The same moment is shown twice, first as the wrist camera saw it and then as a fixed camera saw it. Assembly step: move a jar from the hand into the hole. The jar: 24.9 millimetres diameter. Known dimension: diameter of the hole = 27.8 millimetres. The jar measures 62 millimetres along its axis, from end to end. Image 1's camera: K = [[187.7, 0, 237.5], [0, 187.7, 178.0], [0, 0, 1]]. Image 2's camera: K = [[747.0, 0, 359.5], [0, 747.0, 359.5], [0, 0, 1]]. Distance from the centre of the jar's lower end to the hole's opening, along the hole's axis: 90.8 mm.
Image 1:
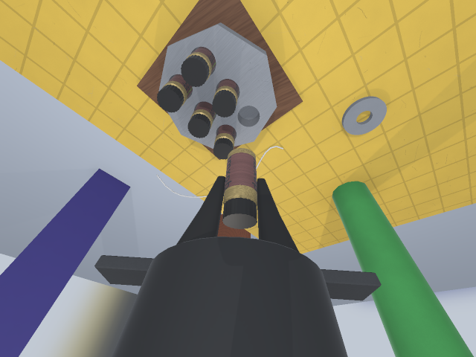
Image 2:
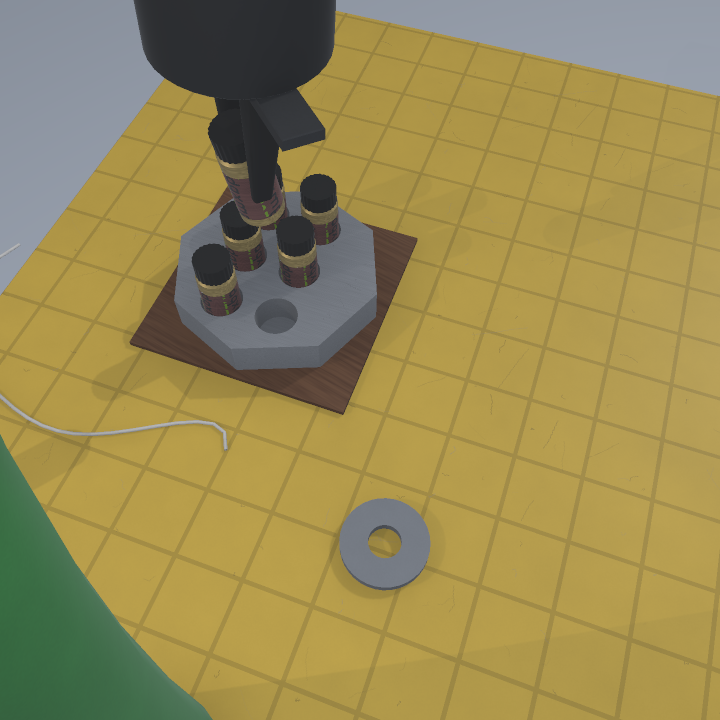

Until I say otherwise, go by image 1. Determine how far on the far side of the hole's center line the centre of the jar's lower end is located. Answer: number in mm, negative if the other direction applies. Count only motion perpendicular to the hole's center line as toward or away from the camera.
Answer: -4.1

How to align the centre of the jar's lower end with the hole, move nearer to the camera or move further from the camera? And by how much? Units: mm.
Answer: 4.1 mm further

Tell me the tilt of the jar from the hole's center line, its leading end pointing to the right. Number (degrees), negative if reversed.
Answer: -1

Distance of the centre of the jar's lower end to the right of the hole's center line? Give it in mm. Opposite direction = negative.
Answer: -5.4

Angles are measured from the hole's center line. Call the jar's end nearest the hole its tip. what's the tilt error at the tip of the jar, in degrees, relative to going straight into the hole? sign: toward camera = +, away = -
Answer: +8°
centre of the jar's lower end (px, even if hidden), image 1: [241, 156]
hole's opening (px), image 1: [248, 116]
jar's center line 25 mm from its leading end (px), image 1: [241, 178]
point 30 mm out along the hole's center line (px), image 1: [248, 128]
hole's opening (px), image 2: [276, 315]
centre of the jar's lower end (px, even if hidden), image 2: [263, 209]
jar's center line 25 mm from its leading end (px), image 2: [251, 179]
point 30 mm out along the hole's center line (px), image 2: [271, 287]
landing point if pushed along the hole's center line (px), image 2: [278, 307]
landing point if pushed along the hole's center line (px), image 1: [244, 113]

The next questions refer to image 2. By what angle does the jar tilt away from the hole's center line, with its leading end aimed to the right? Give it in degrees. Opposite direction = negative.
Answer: 8

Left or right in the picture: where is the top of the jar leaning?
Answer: Left
